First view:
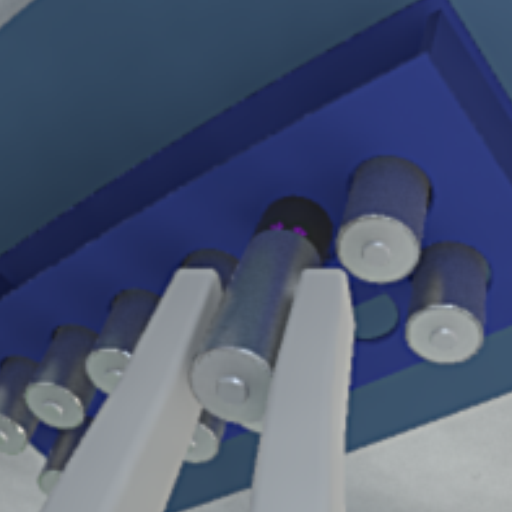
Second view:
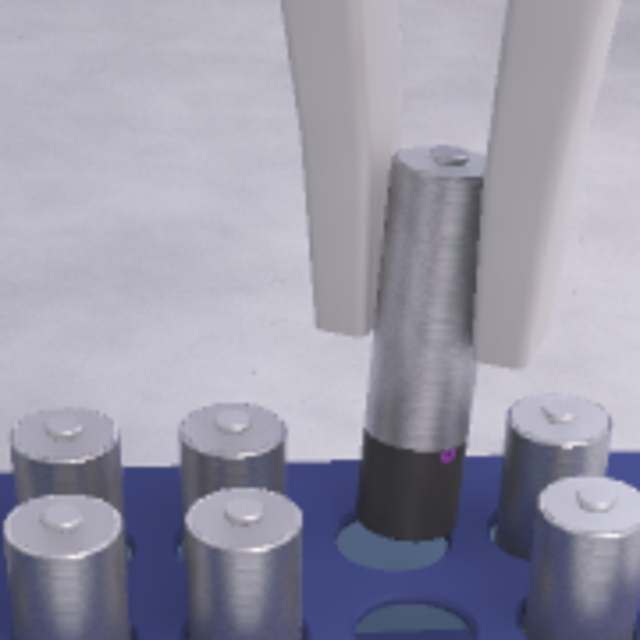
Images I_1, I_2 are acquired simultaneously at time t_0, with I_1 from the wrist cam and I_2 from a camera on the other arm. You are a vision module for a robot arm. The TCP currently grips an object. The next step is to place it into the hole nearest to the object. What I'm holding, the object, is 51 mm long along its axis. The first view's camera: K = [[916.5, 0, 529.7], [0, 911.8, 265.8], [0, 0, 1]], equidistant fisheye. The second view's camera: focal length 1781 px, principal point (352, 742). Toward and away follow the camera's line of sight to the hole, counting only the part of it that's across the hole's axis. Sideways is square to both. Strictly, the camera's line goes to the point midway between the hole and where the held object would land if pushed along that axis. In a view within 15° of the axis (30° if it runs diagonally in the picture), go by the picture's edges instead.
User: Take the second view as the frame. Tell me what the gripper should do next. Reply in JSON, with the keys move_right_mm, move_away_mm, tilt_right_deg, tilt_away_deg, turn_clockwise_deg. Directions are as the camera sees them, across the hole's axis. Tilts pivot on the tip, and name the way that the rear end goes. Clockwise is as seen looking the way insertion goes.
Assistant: {"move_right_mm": -1.7, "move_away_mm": -3.0, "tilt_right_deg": -3, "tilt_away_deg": -6, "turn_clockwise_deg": 0}
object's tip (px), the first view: (297, 228)
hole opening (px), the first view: (297, 239)
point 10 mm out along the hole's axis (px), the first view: (286, 270)
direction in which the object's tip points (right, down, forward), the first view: [-0.03, -0.50, 0.86]
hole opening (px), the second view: (391, 536)
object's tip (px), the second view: (405, 520)
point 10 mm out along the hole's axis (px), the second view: (395, 474)
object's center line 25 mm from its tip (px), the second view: (425, 351)
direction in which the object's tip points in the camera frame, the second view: [-0.09, 0.83, 0.55]
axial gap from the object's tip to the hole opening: 0.9 mm
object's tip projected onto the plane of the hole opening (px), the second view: (405, 525)
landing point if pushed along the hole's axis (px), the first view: (298, 225)
